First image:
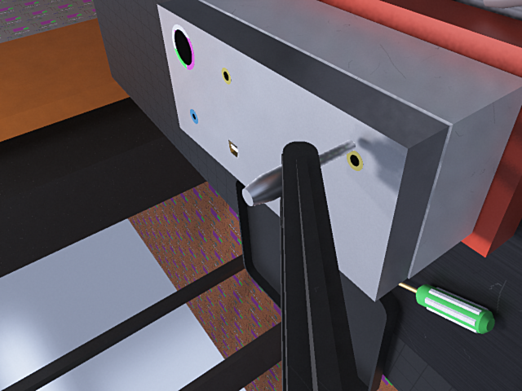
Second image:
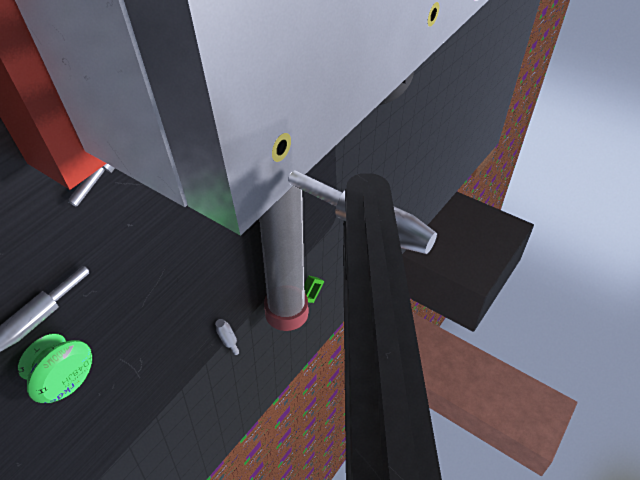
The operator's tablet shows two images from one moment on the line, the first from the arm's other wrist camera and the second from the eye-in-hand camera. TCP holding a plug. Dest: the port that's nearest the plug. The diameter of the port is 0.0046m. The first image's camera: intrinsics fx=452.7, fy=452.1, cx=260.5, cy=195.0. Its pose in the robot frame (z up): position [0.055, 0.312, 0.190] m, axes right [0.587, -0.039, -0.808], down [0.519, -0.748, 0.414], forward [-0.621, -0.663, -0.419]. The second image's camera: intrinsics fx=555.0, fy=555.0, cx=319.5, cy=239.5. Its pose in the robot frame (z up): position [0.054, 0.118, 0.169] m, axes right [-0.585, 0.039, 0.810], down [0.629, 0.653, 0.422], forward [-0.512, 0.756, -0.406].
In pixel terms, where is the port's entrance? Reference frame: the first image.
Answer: [354, 160]

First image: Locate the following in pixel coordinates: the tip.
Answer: [352, 144]

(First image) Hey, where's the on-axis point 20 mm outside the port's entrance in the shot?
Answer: [311, 183]

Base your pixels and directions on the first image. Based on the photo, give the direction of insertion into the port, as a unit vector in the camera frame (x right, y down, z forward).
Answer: [0.81, -0.41, 0.42]

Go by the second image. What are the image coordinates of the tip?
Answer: [291, 176]

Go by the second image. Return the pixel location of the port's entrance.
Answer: [281, 147]

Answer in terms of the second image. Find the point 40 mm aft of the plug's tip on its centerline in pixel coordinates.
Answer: [418, 237]

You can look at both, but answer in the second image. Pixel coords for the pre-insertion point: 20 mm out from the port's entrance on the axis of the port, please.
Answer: [343, 175]

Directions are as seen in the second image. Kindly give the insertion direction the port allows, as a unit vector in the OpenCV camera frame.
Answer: [-0.81, -0.42, 0.41]

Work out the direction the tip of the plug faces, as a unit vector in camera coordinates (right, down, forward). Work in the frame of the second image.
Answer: [-0.81, -0.42, 0.41]

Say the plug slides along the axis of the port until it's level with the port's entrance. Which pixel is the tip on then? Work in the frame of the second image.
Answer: [282, 172]

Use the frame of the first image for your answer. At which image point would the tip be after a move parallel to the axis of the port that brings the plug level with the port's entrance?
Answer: [358, 141]

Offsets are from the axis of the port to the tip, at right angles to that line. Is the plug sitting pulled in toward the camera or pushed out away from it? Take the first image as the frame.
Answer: Pulled in toward the camera, 7 mm.

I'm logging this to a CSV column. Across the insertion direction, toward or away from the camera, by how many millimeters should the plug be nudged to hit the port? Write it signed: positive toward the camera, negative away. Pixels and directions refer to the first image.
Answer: -7

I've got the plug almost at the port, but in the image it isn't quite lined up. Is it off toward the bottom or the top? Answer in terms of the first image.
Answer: top

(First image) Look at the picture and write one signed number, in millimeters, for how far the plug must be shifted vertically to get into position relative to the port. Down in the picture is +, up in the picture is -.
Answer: +5 mm

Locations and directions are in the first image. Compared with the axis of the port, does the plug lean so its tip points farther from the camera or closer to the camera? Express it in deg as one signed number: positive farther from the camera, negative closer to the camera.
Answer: 0

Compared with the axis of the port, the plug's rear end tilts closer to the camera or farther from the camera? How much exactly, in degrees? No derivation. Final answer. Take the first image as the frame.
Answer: 0°
